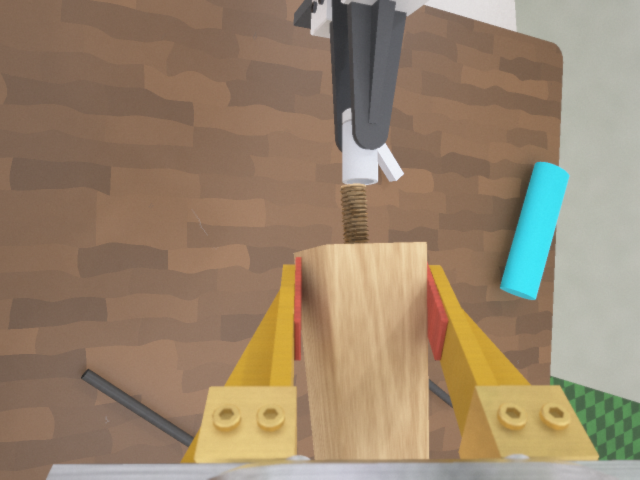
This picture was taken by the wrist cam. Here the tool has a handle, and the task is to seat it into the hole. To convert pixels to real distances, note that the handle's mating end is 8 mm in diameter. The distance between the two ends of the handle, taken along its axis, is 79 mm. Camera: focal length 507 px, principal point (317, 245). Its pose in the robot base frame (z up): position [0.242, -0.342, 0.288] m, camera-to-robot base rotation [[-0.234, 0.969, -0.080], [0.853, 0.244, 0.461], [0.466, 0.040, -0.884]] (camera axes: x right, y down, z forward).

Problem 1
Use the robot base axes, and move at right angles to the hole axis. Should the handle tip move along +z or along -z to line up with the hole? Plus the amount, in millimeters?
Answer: -z, 16.3 mm
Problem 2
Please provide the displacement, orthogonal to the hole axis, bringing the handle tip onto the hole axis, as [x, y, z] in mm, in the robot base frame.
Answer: [-0.9, 13.3, -16.3]
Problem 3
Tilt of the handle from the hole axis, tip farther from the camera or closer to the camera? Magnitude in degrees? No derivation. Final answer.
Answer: closer, 0.7°
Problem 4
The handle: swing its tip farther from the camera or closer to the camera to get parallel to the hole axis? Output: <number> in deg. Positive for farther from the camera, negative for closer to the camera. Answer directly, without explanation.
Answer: 0.7
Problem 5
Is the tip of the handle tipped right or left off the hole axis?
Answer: left
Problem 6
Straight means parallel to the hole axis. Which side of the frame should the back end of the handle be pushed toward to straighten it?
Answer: Left
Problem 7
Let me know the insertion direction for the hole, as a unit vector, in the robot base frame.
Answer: [-0.97, -0.20, -0.11]
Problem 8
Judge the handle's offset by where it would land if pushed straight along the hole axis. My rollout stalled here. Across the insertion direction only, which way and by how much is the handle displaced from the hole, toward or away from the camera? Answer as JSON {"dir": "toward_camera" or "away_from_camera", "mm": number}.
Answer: {"dir": "toward_camera", "mm": 20.9}
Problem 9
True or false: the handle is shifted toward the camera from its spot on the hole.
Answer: True
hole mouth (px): (360, 181)
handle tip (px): (352, 186)
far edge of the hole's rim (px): (360, 184)
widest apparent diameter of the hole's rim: 28 px
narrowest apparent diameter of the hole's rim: 6 px
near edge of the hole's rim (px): (360, 178)
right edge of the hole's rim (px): (374, 181)
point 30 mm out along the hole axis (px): (360, 271)
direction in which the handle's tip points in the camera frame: [-0.05, -1.00, 0.08]
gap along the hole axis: 5.7 mm
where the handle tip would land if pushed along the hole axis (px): (352, 167)
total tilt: 3.1°
